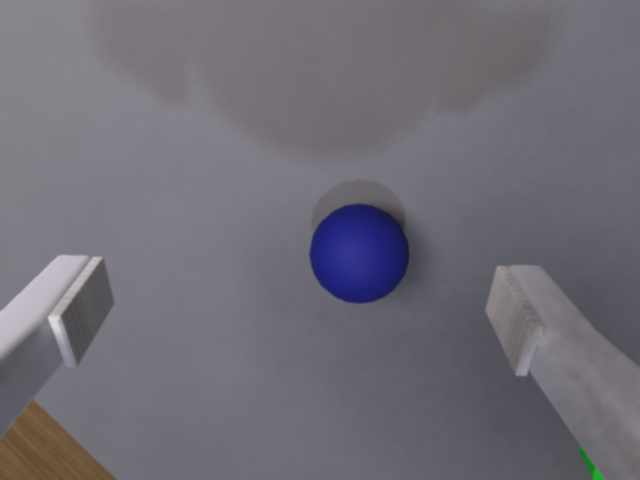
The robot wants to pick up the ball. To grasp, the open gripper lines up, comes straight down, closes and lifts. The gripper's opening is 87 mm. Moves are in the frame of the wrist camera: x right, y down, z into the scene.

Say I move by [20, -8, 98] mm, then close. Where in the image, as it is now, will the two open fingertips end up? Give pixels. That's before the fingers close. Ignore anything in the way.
[256, 243] and [455, 247]

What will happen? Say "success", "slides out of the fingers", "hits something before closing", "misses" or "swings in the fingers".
success
